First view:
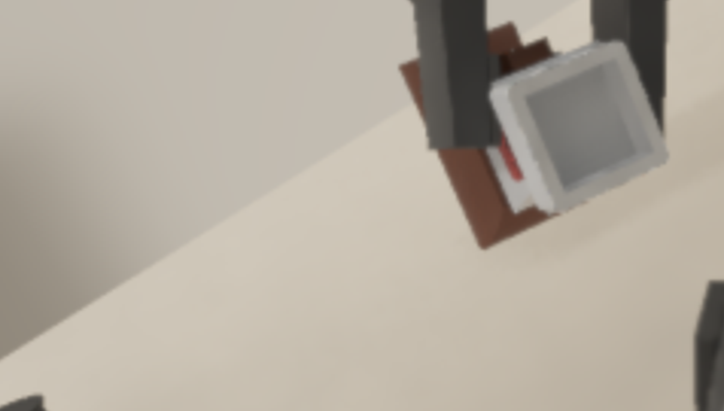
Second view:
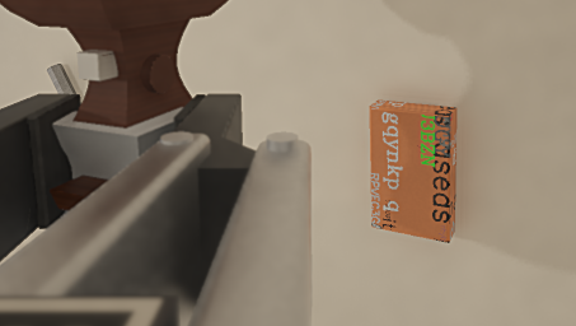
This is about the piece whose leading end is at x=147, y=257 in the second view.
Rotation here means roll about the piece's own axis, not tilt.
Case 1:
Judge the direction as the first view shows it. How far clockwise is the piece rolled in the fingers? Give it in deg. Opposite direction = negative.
-22
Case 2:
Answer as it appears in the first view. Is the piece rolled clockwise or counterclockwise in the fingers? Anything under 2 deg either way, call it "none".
counterclockwise
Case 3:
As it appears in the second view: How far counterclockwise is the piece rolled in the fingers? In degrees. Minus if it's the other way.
-22
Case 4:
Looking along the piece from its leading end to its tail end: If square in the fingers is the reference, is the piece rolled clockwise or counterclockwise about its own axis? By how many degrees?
counterclockwise, 22 deg
